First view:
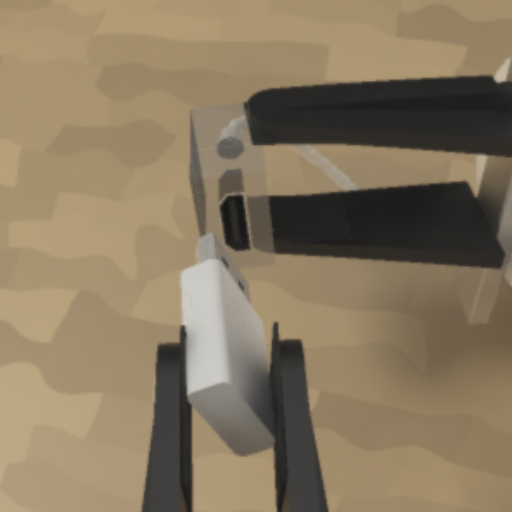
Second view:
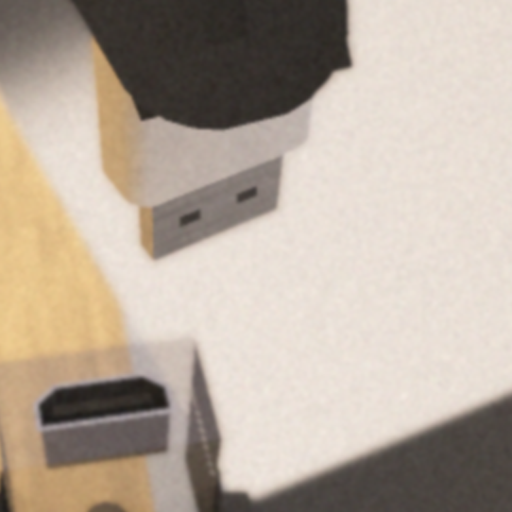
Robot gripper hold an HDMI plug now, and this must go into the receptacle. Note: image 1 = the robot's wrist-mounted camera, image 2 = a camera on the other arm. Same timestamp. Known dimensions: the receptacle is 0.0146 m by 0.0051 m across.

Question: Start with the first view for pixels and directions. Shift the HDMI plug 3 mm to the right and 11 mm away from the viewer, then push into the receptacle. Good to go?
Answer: Not yet. Swing the HDMI plug's tail end 2.2° to the left, pivoting on its tip. Roll it 18.9° clockwise, as seen from its tail end. Then make that move, and slide it straight in.
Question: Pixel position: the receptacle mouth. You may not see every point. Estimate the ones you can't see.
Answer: (234, 223)
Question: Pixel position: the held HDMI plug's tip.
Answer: (219, 262)
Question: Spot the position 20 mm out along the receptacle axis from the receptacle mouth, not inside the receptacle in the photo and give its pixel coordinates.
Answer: (238, 290)
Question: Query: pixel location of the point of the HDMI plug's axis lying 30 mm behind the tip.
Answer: (231, 398)
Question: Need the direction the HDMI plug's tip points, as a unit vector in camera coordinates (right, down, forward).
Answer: [-0.06, -0.73, 0.68]
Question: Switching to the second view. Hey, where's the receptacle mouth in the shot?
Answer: (102, 399)
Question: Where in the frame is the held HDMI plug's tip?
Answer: (204, 222)
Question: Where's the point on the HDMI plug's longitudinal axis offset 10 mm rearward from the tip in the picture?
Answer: (207, 146)
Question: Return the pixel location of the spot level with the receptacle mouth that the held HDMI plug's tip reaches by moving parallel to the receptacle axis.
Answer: (193, 371)
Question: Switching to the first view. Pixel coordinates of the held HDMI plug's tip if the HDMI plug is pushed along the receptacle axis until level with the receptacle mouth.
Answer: (217, 182)
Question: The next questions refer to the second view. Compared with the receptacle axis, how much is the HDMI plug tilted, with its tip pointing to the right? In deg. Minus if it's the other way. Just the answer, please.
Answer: 1.6
